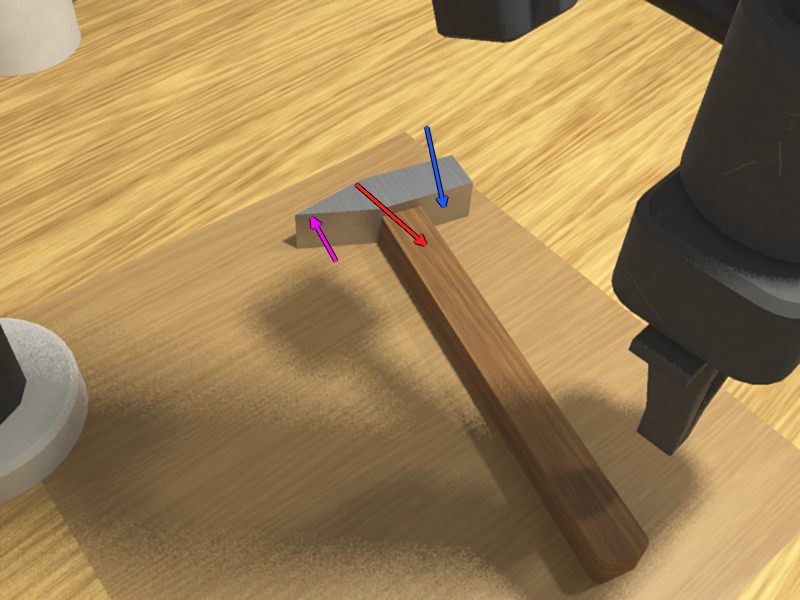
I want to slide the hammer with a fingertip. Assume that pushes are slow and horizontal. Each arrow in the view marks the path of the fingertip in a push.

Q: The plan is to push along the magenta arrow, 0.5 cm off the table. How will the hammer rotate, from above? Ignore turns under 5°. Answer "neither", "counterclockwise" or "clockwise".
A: clockwise
